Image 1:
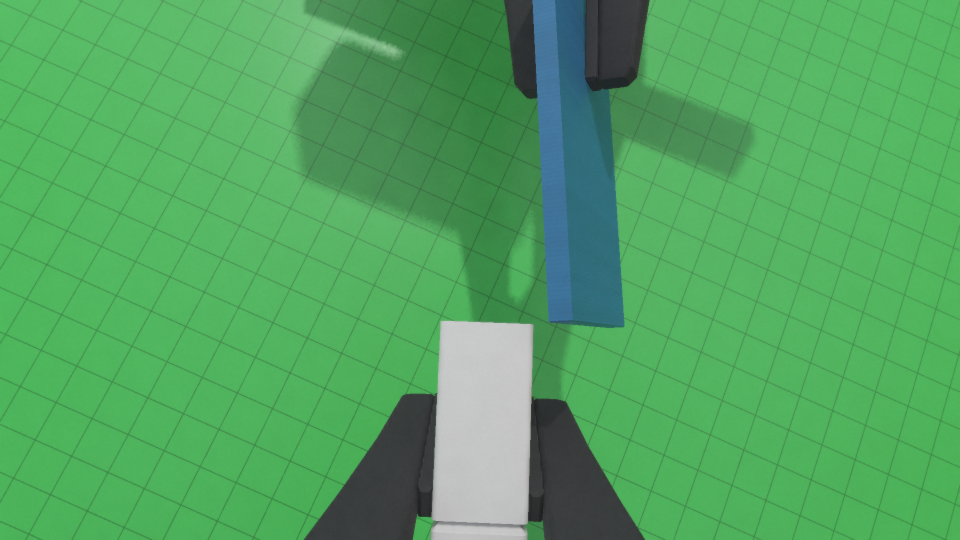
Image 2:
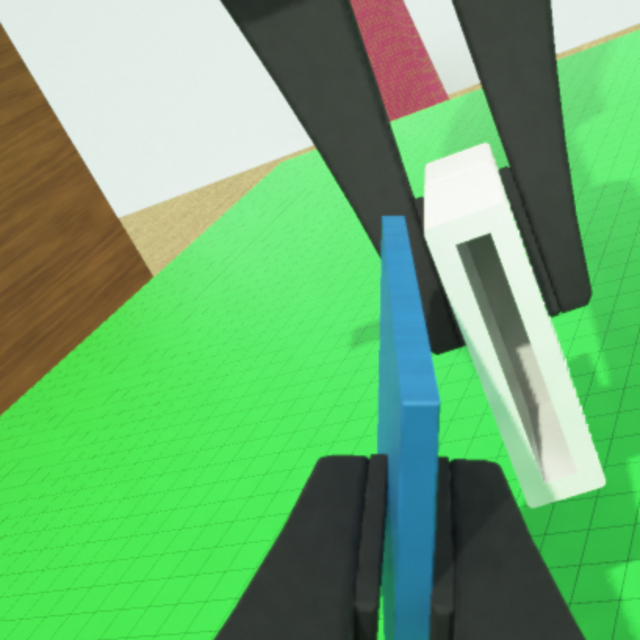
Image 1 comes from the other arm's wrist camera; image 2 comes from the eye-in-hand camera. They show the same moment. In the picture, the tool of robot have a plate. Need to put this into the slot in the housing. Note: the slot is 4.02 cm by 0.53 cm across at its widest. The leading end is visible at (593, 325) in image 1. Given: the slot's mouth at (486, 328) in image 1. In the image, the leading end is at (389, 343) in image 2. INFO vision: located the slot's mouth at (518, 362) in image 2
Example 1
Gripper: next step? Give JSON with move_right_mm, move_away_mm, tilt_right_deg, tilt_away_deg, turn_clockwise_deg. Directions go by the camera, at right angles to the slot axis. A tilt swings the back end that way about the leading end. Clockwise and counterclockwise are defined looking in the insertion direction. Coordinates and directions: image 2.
{"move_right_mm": 18.4, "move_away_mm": 4.6, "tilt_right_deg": -4, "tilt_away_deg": 1, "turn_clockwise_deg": -22}

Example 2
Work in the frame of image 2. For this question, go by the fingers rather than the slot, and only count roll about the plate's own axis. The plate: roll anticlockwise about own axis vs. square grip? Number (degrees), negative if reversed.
0
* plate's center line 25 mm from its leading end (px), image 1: (584, 167)
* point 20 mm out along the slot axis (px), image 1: (491, 212)
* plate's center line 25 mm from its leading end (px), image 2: (396, 420)
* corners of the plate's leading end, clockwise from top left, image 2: (381, 215), (404, 215), (397, 462), (376, 462)
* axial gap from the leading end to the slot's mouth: 0.8 mm
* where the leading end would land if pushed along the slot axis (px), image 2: (390, 341)
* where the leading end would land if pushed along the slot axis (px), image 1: (593, 330)

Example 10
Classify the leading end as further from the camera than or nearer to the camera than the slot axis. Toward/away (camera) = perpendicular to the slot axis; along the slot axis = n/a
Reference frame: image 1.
nearer

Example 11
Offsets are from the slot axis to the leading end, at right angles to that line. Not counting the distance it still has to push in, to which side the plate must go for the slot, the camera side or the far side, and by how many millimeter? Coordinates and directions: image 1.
To the far side, 8.2 mm.

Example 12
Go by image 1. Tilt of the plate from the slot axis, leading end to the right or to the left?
right

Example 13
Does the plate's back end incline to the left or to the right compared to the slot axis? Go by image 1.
left
